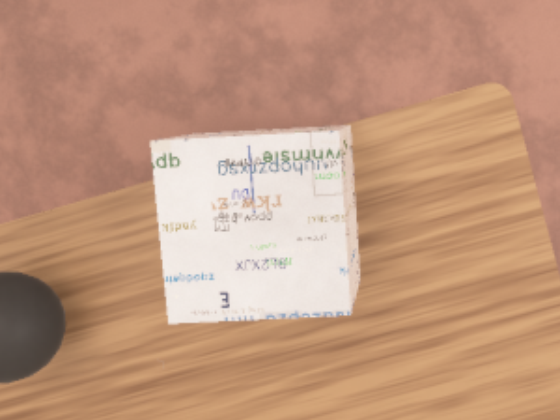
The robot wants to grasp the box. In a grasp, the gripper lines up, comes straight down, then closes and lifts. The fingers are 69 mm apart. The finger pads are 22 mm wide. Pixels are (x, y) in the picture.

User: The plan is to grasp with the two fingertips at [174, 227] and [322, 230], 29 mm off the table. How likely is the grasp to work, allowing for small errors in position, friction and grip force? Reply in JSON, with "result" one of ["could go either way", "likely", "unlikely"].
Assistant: {"result": "unlikely"}
